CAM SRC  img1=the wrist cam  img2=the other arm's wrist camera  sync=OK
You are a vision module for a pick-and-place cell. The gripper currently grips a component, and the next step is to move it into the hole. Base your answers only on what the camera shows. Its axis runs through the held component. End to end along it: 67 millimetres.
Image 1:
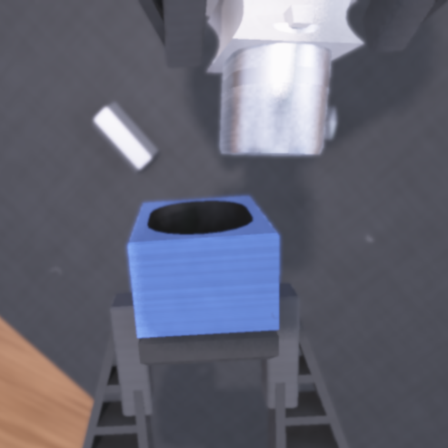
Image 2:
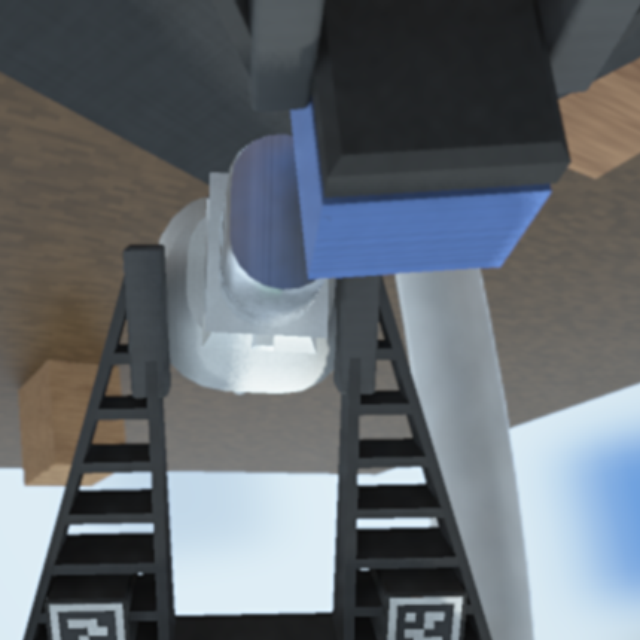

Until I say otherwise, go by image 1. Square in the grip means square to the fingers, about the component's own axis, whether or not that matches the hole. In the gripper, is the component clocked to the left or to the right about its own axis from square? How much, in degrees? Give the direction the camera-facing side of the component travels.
2.5° right
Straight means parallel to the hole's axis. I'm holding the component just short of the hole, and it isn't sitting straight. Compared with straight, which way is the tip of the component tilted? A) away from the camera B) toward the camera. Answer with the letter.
B
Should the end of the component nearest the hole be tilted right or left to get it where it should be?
right
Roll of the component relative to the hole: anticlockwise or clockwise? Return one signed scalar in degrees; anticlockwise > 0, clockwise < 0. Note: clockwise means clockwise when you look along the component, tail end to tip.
5.3
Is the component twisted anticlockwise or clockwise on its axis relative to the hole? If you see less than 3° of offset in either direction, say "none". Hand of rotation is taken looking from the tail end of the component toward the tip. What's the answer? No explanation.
Anticlockwise
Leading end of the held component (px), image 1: (267,154)
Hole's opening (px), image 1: (198,215)
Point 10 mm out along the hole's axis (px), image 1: (196,167)
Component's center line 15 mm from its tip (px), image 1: (272,75)
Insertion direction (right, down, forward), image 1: [0.07, 0.94, 0.34]
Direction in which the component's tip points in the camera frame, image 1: [-0.02, 0.97, 0.23]
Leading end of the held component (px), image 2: (283,210)
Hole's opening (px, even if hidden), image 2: (387,160)
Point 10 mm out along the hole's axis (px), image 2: (376,199)
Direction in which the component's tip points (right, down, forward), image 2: [0.10, -0.15, -0.98]
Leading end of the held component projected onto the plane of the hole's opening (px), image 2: (288,166)
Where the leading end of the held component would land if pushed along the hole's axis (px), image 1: (267,210)
